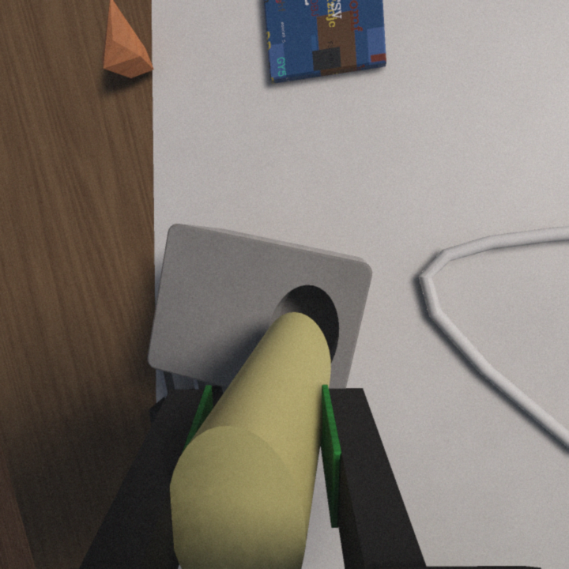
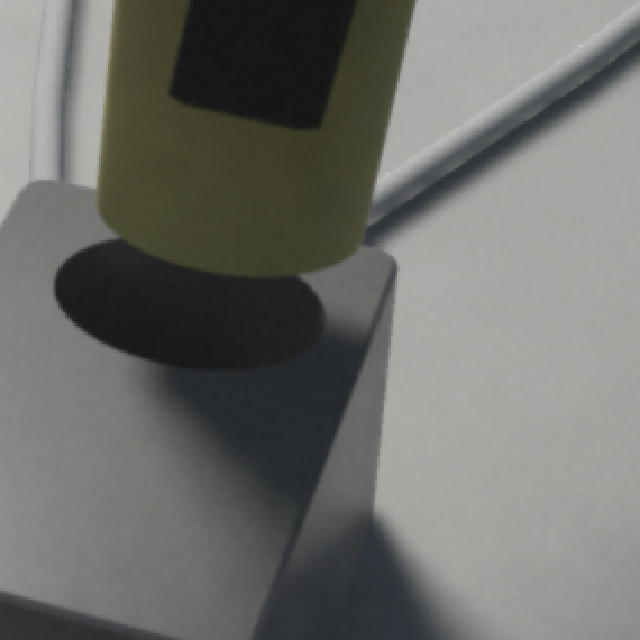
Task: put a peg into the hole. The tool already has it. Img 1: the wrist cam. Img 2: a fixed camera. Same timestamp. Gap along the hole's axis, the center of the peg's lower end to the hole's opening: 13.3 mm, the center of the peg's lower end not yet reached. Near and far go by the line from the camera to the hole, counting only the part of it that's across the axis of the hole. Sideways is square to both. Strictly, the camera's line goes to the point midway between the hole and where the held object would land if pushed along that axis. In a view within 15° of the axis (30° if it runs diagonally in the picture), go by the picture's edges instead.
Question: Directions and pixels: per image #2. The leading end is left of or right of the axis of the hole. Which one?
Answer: Right
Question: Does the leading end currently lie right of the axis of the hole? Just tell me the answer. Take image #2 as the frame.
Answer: Yes
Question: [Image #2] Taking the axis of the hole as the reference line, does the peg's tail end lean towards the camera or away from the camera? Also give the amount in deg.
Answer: 1 degree towards
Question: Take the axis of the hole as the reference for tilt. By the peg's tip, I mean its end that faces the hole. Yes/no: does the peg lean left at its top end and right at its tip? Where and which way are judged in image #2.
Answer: no
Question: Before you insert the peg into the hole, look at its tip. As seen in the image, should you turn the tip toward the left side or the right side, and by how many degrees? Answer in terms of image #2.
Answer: The right side, 5 degrees
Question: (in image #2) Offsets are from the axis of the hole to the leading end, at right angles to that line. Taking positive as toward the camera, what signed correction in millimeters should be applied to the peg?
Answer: -0.7 mm
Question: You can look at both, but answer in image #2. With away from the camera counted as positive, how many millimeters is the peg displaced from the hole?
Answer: -0.7 mm
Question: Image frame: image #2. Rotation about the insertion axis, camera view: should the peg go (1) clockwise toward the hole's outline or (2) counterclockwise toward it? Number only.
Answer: 1
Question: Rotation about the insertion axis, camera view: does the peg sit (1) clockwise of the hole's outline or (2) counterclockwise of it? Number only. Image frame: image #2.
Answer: 2
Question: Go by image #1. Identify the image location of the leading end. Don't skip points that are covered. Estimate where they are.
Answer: (294, 366)
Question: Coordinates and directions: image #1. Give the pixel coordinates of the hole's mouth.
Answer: (302, 337)
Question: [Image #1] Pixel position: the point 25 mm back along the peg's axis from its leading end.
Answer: (276, 417)
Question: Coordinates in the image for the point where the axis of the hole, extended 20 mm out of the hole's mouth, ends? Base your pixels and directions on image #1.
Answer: (292, 357)
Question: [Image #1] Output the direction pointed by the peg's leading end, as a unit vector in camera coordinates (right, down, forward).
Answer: [0.17, -0.19, 0.97]
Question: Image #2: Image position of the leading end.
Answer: (229, 214)
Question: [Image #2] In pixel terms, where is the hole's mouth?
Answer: (187, 300)
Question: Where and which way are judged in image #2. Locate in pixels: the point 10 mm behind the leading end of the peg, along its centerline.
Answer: (240, 142)
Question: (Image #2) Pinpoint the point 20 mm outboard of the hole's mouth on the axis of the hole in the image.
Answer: (189, 160)
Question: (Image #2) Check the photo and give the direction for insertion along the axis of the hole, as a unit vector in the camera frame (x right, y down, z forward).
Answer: [0.06, 0.70, 0.71]
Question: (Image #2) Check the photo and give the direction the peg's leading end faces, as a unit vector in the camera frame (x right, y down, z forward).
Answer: [-0.03, 0.68, 0.73]
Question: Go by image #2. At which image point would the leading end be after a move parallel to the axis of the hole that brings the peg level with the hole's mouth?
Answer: (226, 305)
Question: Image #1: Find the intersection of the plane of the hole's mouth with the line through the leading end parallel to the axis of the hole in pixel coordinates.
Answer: (300, 352)
